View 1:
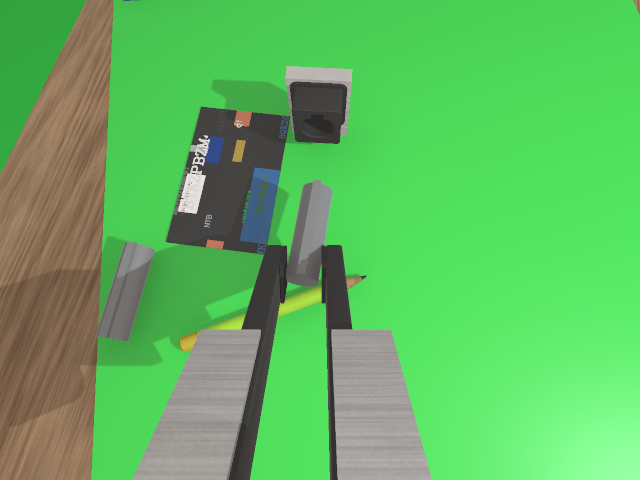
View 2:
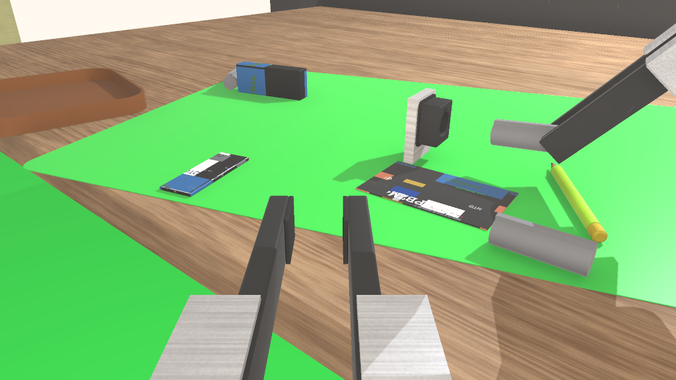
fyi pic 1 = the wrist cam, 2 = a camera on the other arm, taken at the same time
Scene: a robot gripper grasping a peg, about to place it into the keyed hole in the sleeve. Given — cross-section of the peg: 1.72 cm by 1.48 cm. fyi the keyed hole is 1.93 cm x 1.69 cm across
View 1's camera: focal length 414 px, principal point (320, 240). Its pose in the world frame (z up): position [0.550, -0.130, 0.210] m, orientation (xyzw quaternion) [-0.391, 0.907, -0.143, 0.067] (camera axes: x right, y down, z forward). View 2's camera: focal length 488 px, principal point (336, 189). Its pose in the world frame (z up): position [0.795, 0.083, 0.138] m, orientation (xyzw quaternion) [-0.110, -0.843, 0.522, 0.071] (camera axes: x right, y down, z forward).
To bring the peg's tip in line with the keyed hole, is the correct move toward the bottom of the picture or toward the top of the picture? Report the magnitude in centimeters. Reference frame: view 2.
Up, 0.07 cm

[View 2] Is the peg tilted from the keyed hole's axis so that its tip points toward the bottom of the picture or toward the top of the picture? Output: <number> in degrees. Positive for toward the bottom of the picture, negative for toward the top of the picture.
3.6

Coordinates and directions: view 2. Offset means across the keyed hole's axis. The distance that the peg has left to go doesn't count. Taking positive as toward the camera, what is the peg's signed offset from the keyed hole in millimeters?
-2.9 mm

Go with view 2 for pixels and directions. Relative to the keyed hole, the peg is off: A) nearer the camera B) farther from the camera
B

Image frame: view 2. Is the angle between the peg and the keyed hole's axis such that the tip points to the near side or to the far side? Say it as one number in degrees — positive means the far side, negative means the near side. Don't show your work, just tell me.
6.3

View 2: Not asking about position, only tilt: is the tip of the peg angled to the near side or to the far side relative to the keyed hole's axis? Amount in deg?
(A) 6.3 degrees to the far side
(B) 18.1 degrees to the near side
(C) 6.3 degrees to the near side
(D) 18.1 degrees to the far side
A

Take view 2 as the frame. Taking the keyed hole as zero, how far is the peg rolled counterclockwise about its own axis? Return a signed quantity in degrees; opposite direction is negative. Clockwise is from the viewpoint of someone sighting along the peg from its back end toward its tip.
-0.7
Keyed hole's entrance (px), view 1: (317, 128)
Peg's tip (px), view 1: (317, 190)
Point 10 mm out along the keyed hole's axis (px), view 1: (315, 145)
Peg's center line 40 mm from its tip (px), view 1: (303, 267)
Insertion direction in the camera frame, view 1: [0.07, -0.95, 0.31]
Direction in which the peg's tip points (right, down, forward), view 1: [0.15, -0.91, 0.40]
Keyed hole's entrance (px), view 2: (444, 123)
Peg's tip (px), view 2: (494, 133)
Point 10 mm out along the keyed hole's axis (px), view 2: (458, 126)
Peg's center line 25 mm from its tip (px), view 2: (532, 138)
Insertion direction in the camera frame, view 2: [-0.85, -0.24, 0.47]
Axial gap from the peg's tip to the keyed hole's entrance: 3.40 cm
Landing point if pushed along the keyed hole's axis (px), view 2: (445, 124)
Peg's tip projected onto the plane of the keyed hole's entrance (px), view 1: (321, 130)

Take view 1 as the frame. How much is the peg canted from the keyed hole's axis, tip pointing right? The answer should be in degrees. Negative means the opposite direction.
5.1
